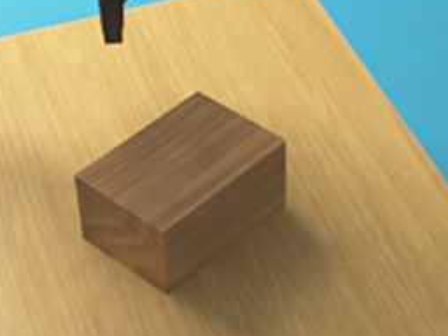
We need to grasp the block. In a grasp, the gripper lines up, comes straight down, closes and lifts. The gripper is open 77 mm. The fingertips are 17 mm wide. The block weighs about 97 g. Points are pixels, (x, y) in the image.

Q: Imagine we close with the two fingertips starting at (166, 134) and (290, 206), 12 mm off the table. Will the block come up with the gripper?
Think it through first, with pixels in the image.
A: Way in: clear.
The fingers overlap it by 26 mm from their tips.
Width at the pads: 53 mm
Once gripped, the pads press on it head-on.
Weight: about 97 g
Center of mass: (183, 190), 29 mm horizontally from the middle of where it's gripped
The pads can hold that.
Answer: Yes.
